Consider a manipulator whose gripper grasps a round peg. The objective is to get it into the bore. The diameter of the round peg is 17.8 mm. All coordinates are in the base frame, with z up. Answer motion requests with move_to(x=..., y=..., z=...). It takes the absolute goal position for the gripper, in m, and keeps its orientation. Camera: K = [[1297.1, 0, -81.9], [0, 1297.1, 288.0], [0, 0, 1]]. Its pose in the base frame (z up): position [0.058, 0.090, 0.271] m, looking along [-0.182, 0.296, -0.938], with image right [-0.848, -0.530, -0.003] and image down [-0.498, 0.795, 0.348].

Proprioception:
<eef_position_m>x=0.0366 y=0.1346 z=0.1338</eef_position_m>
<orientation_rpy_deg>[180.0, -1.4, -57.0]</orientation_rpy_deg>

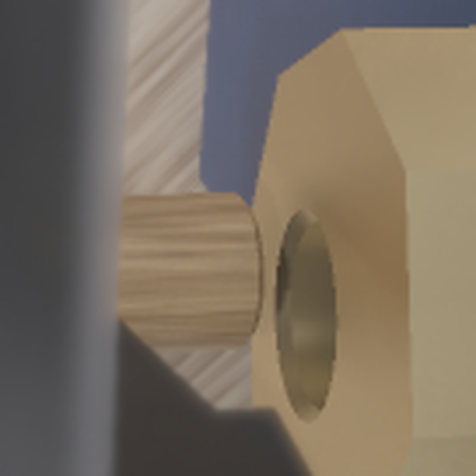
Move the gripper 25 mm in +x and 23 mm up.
move_to(x=0.0616, y=0.1346, z=0.1568)
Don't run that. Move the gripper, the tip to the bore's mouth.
move_to(x=0.0337, y=0.1328, z=0.1474)
